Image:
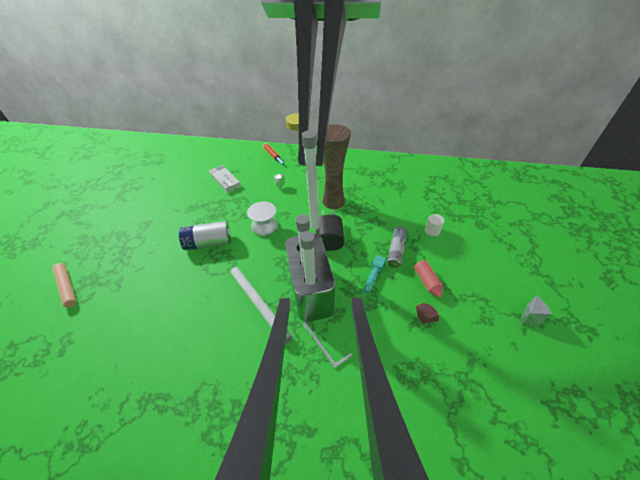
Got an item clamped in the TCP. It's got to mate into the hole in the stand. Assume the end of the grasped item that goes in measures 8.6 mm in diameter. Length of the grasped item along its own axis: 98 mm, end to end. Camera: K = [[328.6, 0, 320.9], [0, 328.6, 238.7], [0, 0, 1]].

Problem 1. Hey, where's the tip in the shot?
(315, 226)

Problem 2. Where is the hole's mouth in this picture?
(302, 247)

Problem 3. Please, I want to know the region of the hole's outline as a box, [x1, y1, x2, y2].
[296, 242, 308, 252]

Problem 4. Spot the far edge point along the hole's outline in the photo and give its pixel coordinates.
(302, 242)

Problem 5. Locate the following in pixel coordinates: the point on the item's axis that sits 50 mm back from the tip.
(312, 185)

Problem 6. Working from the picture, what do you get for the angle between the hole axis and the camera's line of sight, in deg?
41 degrees

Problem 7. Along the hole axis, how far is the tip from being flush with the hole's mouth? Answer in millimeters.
6.2 mm

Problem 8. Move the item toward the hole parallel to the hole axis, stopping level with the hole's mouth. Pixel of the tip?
(315, 231)

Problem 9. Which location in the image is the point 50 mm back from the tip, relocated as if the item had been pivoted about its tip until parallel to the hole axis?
(313, 185)

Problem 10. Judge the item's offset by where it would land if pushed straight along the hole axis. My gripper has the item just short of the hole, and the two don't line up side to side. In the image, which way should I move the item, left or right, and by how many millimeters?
Left, 13.5 mm

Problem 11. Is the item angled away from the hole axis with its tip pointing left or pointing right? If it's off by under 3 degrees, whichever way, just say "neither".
neither

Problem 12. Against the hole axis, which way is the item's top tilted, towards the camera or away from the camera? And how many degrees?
0 degrees

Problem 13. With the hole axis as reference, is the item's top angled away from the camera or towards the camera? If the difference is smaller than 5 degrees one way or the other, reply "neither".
neither

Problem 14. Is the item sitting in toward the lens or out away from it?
out

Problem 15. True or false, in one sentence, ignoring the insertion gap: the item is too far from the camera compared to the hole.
True, it is too far from the camera.
